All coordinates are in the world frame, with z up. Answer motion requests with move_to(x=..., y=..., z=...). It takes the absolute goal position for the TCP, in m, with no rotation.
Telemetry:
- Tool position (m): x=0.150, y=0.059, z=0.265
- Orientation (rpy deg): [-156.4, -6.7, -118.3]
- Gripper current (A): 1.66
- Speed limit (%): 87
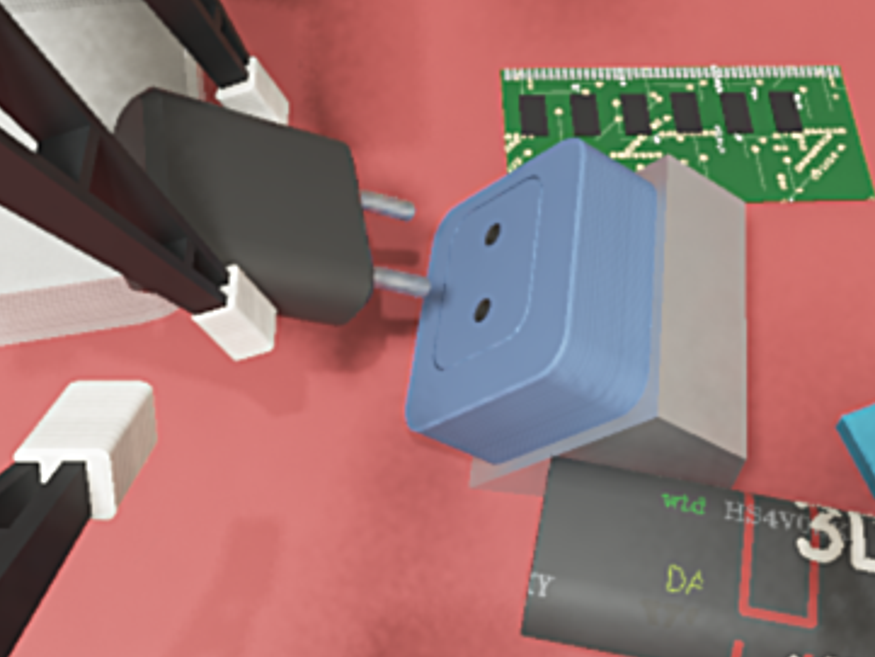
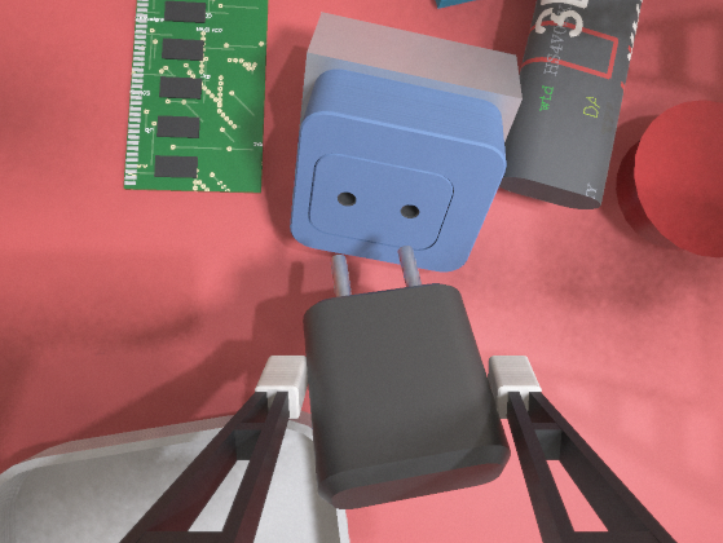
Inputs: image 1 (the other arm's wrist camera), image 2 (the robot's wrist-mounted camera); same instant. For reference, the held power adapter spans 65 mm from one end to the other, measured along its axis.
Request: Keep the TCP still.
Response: move_to(x=0.150, y=0.059, z=0.265)

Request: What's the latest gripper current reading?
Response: 1.66 A
